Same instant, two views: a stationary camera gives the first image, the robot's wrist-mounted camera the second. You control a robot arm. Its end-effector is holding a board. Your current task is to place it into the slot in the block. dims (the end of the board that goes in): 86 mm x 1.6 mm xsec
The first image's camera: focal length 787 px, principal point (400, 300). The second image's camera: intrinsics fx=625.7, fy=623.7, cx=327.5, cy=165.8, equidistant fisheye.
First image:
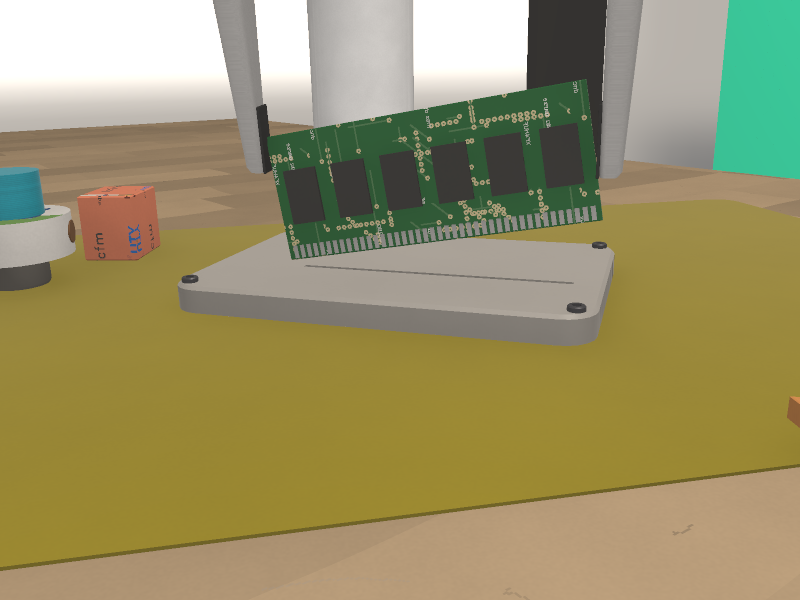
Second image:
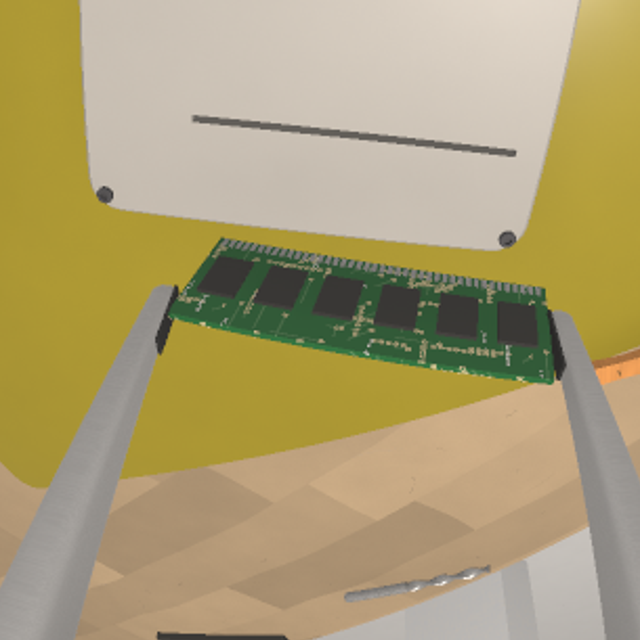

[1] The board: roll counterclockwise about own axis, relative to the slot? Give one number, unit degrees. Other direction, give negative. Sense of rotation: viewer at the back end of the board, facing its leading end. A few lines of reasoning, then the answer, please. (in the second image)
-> Across its leading end, its midline runs from (228, 240) to (536, 288)
Matched to the slot, that would run from (228, 234) to (534, 294)
So it's rolled about 3° counterclockwise
Final answer: 3
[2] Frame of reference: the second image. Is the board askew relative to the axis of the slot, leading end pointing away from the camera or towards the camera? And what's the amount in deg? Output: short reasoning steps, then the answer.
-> If it were straight, the board would be seen about 35° from end-on
It's seen about 34° from end-on
Its back end leans 35 - 34 = 1° towards the camera, so its leading end points away from the camera
Final answer: Away, 1 degree
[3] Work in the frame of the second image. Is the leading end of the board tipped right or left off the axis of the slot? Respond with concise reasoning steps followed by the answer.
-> Leading end at (379, 266)
30 mm back along its center line: (358, 340)
If it were straight, that would be at (380, 344)
The difference has a component of 22.8 px left
At about 4.61 px/mm, that's 22.8 / 4.61 = 4.9 mm
Its back end leans asin(4.9 / 30) = 9° that way, so its leading end points right
Final answer: Right
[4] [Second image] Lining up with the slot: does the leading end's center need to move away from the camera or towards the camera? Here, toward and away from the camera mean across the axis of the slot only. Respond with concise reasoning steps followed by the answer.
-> The second image: leading end at (379, 266), slot at (355, 135)
The first image: leading end at (438, 241), slot at (432, 274)
Let g be the gap along the axis, d the offset away from the second image's camera, and s the offset to the right in the second image
s ≈ 6.4 mm
In the second image it looks 33.1 mm out along the axis: 0.39 g + 0.92 d - 0.05 s = 33.1
In the first image it looks 8.8 mm out along the axis: 0.97 g - 0.25 d - 0.04 s = 8.8
Solving: g = 16.9 mm, d = 29.2 mm
Final answer: Towards
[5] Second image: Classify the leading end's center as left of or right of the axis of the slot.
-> Right
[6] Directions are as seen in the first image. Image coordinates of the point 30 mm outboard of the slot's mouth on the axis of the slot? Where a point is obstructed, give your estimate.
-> (431, 177)
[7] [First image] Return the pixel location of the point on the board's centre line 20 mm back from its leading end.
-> (425, 166)
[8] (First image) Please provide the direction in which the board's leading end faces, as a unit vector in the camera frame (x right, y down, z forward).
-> [0.17, 0.96, 0.23]
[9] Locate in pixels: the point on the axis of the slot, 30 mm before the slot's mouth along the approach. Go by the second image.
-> (352, 189)
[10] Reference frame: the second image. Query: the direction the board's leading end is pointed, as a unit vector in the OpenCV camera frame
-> [0.22, -0.40, 0.89]
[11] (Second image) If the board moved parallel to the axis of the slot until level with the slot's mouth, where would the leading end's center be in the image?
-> (378, 231)
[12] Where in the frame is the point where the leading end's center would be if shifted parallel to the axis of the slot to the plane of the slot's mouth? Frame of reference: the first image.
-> (438, 302)
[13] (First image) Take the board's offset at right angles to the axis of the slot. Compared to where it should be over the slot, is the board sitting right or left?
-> right
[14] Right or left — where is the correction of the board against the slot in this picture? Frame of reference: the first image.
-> Left
